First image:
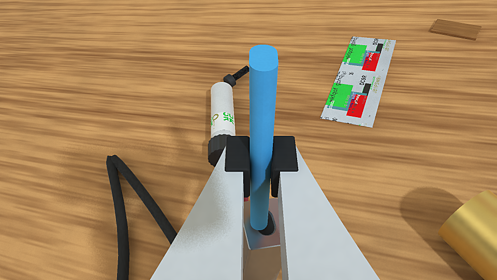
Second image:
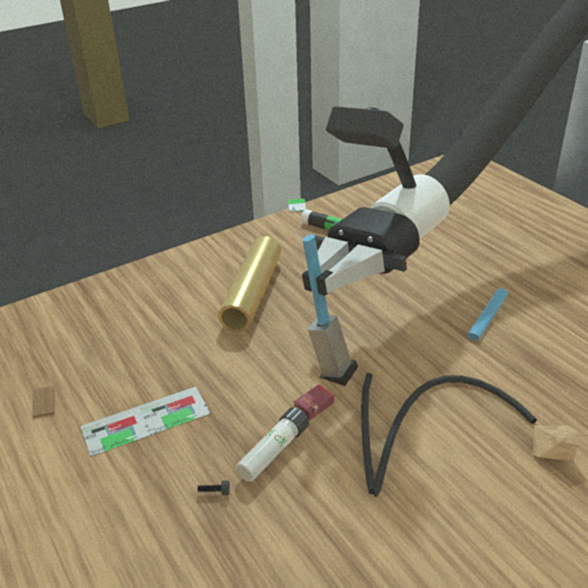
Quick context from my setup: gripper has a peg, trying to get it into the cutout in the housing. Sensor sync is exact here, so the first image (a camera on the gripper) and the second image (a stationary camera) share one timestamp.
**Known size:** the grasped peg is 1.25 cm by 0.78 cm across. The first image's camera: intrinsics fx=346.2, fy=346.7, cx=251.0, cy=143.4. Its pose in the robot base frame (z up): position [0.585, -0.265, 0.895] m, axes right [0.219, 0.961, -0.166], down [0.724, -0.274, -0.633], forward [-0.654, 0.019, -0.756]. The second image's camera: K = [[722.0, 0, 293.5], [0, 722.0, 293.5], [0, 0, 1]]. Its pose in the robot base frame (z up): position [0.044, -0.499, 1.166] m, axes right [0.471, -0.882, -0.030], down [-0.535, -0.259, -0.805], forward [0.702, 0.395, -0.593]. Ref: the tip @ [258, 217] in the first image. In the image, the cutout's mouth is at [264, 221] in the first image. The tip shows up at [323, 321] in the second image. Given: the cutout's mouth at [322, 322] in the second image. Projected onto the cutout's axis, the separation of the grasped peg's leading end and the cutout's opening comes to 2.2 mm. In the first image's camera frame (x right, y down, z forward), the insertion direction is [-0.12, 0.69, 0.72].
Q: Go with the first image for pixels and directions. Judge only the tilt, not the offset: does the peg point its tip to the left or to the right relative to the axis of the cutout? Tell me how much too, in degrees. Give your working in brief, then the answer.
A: Tip at [258, 217]
50 mm back along its center line: [260, 145]
If it were straight, that would be at [278, 142]
The difference has a component of 15.8 px to the left
At about 2.84 px/mm, that's 15.8 / 2.84 = 5.6 mm
Its tail end leans asin(5.6 / 50) = 6° that way, so its tip points to the right
Answer: right, 6 deg
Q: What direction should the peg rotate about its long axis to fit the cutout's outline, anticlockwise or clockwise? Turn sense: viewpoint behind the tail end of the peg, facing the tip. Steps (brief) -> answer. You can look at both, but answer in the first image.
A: Across its tip, its midline runs from [250, 217] to [267, 217]
Matched to the cutout, that would run from [250, 219] to [267, 216]
So it's rolled about 13° clockwise
Answer: anticlockwise
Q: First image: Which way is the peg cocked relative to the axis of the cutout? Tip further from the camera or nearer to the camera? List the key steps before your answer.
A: Tip at [258, 217]
50 mm back along its center line: [260, 145]
If it were straight, that would be at [278, 142]
The difference has a component of 6.9 px nearer to the camera
At about 2.02 px/mm, that's 6.9 / 2.02 = 3.4 mm
Its tail end leans asin(3.4 / 50) = 4° that way, so its tip points further from the camera
Answer: further
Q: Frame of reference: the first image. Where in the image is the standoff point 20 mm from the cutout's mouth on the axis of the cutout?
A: [271, 196]
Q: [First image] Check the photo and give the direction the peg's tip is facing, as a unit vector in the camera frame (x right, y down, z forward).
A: [0.00, 0.66, 0.75]
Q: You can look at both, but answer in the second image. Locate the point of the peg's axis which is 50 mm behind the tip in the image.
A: [315, 274]
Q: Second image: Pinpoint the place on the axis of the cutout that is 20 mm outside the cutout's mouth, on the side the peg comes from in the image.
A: [316, 304]
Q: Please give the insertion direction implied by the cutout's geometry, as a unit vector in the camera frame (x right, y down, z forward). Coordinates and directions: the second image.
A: [0.29, 0.84, 0.45]
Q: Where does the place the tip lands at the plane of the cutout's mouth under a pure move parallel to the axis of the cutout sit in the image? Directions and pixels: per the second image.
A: [324, 323]
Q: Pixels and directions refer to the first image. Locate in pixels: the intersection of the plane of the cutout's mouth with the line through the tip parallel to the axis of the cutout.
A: [258, 220]
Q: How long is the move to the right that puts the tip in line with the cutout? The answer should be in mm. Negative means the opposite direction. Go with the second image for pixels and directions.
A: -1.6
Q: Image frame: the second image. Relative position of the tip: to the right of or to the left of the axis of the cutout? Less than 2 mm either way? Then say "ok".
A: ok
